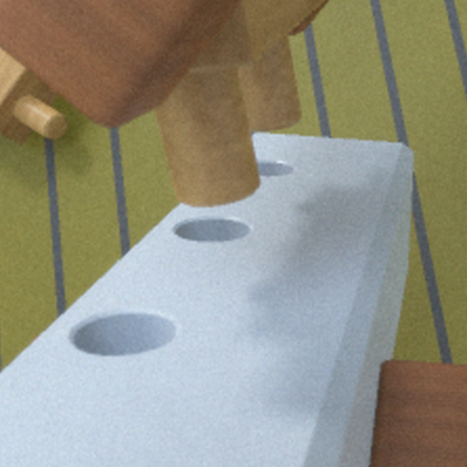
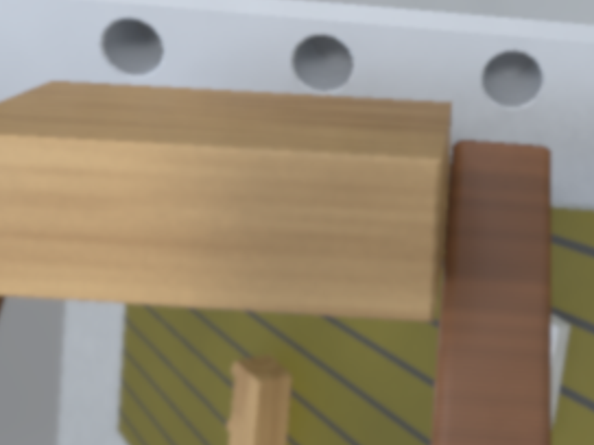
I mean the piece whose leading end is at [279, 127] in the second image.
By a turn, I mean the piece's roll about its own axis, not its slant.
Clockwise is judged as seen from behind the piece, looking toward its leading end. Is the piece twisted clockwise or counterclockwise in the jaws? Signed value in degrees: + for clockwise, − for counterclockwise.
-2.0

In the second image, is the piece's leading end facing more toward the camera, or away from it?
Away

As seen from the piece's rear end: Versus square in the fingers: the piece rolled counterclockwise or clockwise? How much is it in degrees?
2.0° counterclockwise

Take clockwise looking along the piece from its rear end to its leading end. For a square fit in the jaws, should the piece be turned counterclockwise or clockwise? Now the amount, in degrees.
2.0° clockwise

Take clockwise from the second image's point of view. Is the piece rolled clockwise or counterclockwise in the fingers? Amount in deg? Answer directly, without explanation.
2.0° counterclockwise
